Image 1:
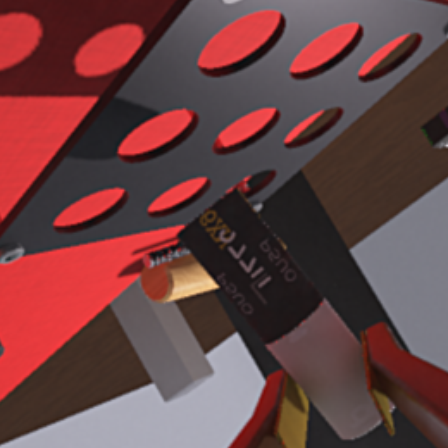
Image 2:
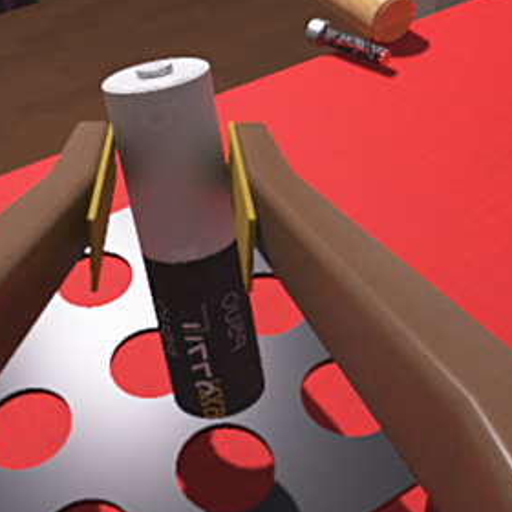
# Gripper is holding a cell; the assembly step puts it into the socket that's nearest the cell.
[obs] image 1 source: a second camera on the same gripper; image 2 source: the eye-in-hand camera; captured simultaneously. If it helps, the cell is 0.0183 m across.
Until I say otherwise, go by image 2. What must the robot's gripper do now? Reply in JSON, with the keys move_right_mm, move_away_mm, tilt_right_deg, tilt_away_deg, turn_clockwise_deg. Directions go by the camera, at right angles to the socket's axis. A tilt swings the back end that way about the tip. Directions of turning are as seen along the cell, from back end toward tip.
{"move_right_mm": -0.5, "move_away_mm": -5.6, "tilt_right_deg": 5, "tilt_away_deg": -18, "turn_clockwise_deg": 0}
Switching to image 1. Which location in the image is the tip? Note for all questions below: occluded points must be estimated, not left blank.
(205, 209)
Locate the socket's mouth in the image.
(159, 137)
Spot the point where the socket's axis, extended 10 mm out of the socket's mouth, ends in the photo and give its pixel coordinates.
(180, 173)
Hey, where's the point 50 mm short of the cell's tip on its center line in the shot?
(334, 370)
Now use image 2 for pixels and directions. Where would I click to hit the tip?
(219, 389)
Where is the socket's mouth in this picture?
(225, 466)
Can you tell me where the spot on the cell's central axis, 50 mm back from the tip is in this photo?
(171, 155)
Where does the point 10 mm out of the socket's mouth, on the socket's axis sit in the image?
(222, 439)
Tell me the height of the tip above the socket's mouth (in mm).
19 mm
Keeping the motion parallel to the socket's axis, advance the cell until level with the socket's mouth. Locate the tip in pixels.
(224, 442)
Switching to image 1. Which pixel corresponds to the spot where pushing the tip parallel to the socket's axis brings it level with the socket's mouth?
(167, 143)
